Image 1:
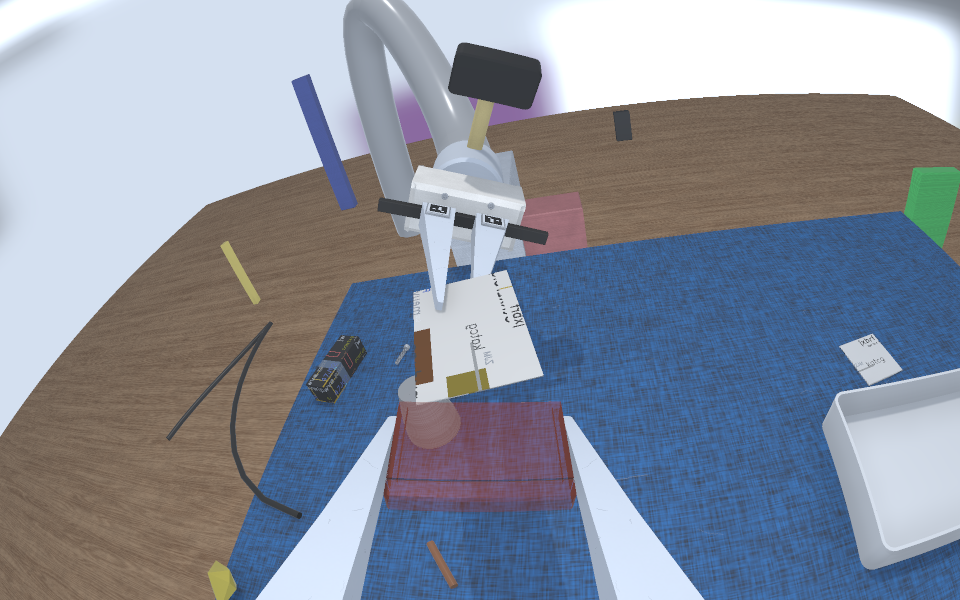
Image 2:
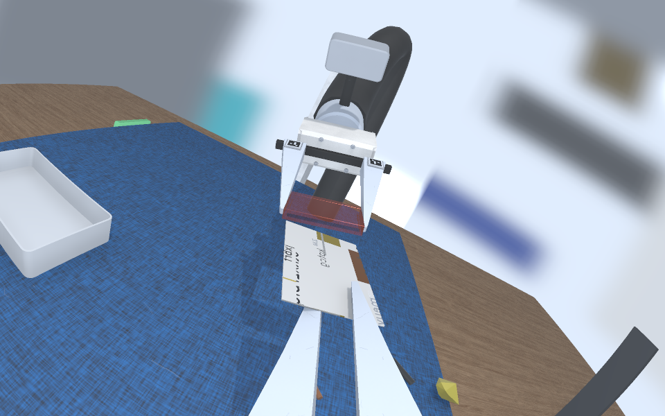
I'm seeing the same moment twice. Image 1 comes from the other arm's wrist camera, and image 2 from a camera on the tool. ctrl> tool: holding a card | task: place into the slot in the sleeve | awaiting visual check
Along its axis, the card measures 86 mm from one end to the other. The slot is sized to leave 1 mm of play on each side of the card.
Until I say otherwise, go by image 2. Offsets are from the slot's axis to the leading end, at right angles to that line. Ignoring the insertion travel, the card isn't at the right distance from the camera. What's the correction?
Bring it closer to the camera.
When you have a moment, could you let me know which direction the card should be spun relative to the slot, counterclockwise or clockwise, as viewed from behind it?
Counterclockwise
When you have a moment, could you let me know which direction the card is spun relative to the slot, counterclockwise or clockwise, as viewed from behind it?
Clockwise
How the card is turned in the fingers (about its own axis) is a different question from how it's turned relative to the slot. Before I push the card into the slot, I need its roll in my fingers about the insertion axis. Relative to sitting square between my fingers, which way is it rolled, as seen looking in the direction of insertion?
Clockwise
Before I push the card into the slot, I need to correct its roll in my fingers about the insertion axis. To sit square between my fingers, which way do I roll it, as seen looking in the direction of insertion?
Counterclockwise
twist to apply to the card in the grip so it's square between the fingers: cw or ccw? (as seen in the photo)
ccw
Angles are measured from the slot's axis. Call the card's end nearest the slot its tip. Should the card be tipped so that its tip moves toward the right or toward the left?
Its tip should move toward the right.
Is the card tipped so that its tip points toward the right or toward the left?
Its tip points toward the left.
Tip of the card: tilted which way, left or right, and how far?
7° to the left
